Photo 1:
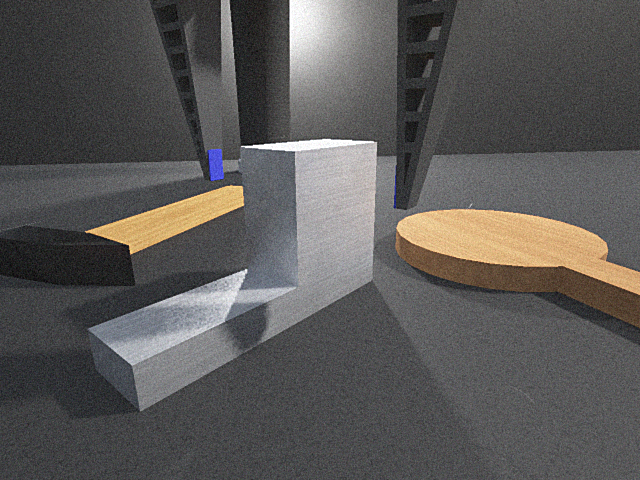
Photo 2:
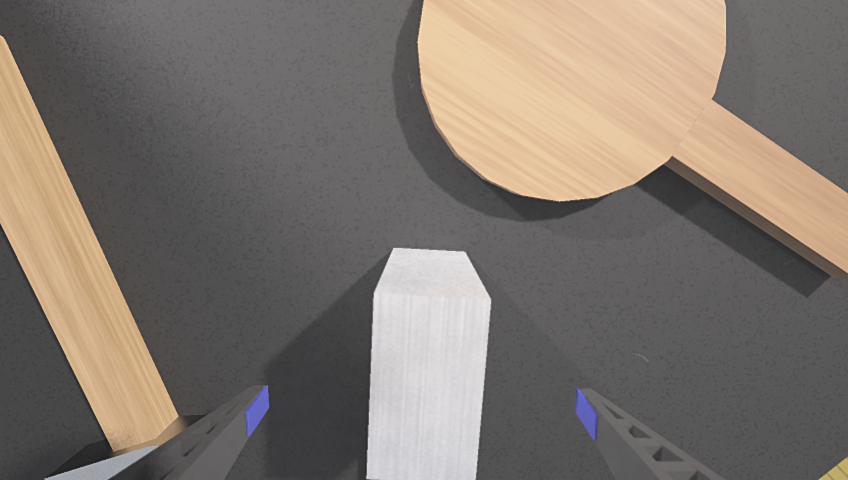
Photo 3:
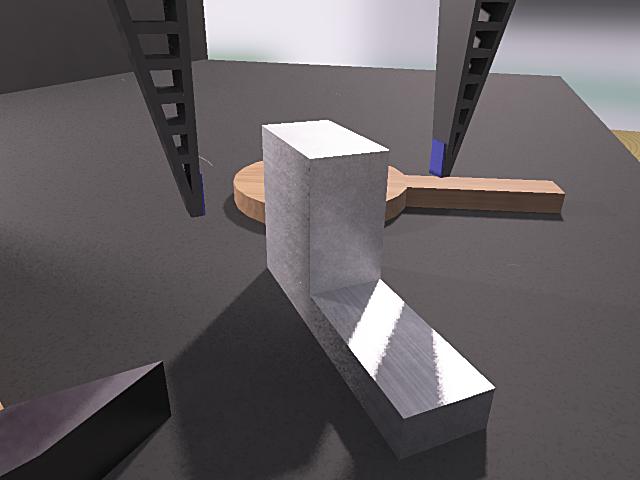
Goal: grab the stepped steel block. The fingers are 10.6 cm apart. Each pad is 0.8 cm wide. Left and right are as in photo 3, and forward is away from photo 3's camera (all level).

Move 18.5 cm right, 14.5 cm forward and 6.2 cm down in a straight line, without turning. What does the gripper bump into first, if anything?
The stepped steel block
